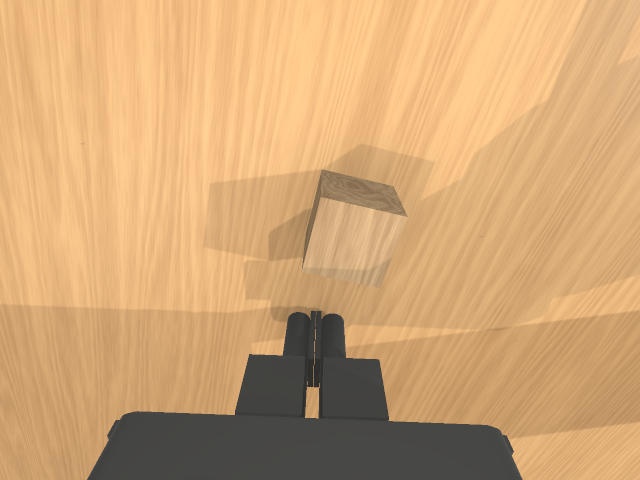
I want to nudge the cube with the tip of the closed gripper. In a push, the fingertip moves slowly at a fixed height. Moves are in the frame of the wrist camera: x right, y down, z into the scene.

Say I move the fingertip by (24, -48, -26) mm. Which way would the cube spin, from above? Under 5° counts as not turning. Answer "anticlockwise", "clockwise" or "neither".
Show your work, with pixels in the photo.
The push goes from (315, 324) to (377, 216).
In the photo, it goes mostly up.
The center of mass is at (350, 226). Projected to the push's height, it's at (348, 215).
The push's line passes right of the center of mass.
Pushing up, right of the center of mass, turns it counterclockwise.
Answer: anticlockwise

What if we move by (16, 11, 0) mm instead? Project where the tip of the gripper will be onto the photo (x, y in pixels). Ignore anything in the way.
(350, 349)

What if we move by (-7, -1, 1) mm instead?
(300, 321)
